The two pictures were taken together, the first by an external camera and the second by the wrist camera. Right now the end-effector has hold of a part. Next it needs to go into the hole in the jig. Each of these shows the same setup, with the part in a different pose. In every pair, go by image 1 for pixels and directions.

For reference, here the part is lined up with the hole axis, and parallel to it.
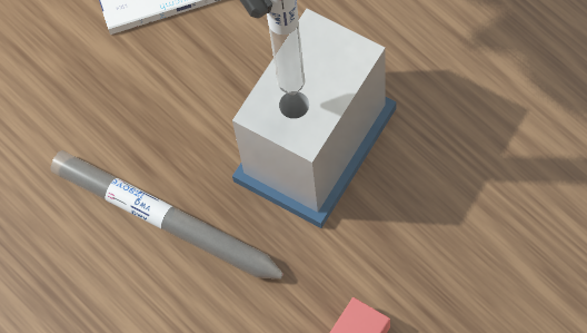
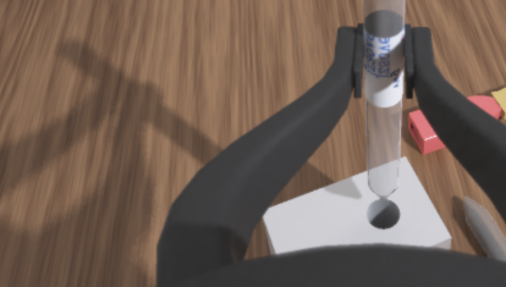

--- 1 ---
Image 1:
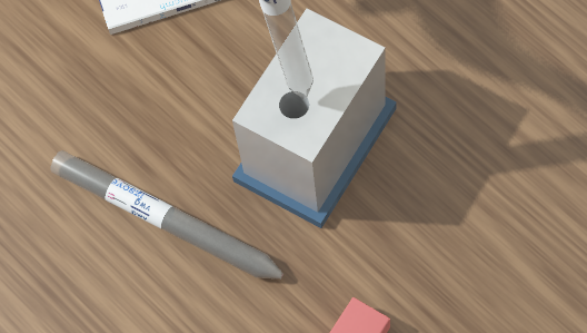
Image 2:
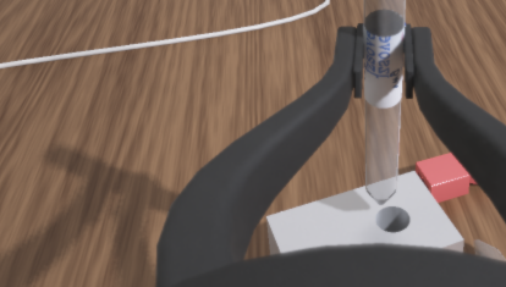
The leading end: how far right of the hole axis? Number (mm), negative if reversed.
+4.1

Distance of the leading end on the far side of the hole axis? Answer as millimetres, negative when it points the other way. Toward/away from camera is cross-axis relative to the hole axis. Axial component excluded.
+0.3
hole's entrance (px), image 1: x=294, y=104
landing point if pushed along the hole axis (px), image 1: x=305, y=102
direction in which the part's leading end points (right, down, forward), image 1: [0.17, 0.51, 0.85]
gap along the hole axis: 5.7 mm
